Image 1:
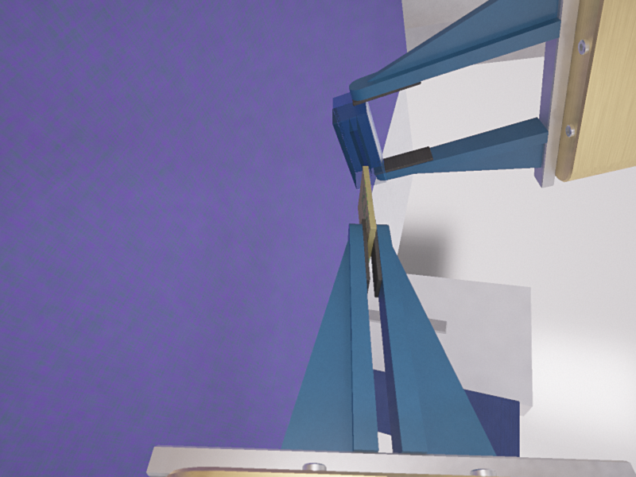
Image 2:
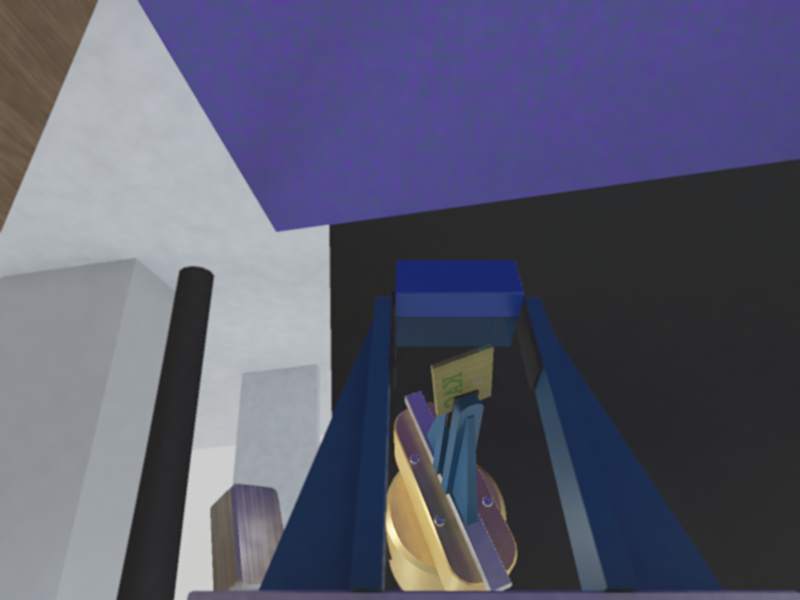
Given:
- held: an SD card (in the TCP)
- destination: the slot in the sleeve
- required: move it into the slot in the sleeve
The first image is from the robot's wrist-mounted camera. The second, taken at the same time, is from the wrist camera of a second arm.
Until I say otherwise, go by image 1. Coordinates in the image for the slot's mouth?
(361, 155)

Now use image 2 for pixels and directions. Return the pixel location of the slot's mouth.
(451, 330)

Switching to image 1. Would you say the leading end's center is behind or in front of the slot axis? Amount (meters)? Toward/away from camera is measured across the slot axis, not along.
0.0055 m behind

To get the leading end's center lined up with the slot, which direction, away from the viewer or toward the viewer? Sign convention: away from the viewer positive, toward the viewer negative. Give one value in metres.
-0.0055

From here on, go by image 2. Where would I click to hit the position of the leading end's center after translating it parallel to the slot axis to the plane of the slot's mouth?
(466, 326)

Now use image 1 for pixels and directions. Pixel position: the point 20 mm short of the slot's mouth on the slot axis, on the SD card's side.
(363, 183)

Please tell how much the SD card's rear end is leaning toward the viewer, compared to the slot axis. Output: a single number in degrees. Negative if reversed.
-6

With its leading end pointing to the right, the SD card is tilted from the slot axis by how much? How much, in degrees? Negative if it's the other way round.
-1

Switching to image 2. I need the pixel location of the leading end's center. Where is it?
(462, 355)

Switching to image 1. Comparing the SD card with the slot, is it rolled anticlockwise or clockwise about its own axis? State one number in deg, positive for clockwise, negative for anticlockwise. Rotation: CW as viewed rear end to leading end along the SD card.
+20

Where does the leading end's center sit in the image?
(362, 187)

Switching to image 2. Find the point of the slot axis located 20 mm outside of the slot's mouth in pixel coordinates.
(447, 366)

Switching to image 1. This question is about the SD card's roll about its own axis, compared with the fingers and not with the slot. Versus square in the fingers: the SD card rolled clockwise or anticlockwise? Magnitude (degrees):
0°

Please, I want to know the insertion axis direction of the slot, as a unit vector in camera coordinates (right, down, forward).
[0.03, -0.73, 0.68]

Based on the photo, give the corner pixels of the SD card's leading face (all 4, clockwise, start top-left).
(362, 165), (368, 165), (362, 207), (357, 207)

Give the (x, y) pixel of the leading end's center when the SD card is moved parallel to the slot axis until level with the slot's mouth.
(360, 165)

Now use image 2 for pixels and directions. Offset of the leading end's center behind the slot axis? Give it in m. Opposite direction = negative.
+0.0026

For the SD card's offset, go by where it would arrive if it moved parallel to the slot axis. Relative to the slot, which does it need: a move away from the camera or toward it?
toward
